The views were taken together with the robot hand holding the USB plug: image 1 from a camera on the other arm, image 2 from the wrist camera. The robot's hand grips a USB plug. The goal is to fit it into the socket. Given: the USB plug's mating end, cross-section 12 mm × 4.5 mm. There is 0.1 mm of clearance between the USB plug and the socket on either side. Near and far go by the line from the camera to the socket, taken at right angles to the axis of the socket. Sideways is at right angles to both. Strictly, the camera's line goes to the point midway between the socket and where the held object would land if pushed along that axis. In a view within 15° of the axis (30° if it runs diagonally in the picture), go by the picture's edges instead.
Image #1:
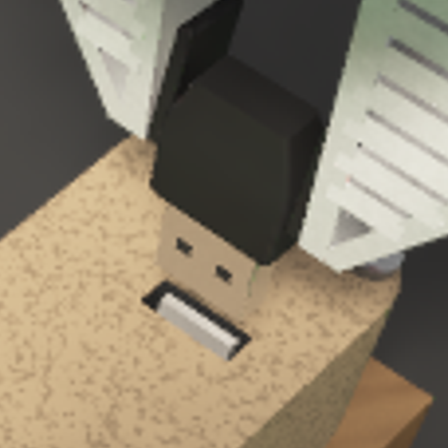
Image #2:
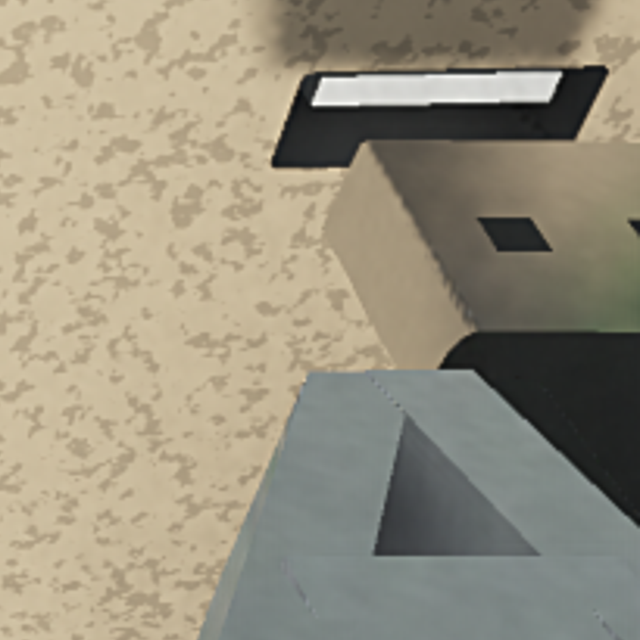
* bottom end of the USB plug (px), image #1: (208, 282)
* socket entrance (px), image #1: (195, 319)
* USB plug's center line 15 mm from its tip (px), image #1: (232, 192)
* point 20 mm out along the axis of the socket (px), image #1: (235, 199)
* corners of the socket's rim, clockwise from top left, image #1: (139, 300), (165, 278), (253, 338), (227, 362)
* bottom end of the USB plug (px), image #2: (496, 184)
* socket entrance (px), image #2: (436, 118)
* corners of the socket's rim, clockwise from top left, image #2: (303, 72), (613, 65), (564, 163), (267, 169)
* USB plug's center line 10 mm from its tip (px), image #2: (614, 365)
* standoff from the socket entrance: 5.6 mm
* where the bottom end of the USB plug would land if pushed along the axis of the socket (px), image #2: (435, 103)
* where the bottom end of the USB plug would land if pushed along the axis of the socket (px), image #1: (197, 314)
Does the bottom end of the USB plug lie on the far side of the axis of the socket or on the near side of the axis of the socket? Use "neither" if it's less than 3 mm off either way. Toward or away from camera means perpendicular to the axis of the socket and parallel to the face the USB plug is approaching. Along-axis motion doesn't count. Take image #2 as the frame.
neither
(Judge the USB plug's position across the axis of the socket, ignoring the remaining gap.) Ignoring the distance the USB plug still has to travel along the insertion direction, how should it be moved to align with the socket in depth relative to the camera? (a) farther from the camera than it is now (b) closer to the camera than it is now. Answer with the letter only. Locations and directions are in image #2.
a
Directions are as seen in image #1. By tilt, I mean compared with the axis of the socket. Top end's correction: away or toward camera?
away
